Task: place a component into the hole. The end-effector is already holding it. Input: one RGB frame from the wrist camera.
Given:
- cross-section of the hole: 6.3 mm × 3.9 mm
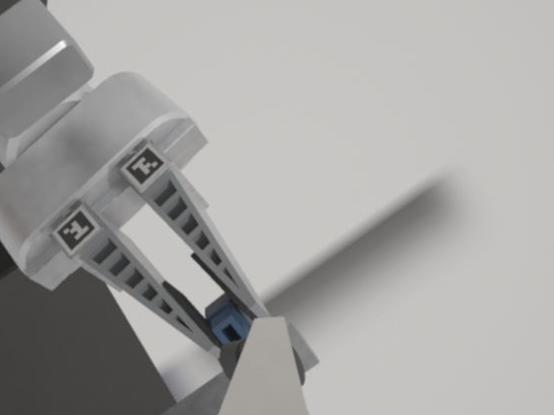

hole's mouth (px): (231, 334)
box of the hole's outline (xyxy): [220, 323, 241, 345]
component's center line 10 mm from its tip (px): (233, 363)
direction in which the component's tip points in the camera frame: [-0.32, 0.26, 0.91]
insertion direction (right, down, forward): [-0.12, -0.05, 0.99]
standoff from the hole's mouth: 22.2 mm
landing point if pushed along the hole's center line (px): (222, 342)
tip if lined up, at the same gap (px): (234, 355)
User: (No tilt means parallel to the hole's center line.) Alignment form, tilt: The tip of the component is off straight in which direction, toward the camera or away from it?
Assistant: The tip is off straight by 17° away from the camera.
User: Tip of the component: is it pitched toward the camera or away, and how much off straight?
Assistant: Away, 17°
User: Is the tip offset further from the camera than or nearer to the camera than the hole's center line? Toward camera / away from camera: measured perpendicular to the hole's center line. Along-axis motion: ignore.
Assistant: further
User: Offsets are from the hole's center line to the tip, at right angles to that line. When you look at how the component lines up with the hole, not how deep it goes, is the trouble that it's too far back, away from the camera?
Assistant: Yes
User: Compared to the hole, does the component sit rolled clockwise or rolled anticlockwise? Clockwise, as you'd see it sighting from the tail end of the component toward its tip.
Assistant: clockwise
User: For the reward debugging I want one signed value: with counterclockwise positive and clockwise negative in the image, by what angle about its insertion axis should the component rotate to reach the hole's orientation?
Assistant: 11°
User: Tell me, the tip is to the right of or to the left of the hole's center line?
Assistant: left
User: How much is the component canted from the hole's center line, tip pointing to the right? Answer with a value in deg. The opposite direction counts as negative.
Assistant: -15
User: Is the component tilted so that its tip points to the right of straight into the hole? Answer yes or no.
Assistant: no
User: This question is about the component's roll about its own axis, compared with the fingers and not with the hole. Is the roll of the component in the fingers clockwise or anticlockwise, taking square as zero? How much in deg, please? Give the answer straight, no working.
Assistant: 16° anticlockwise
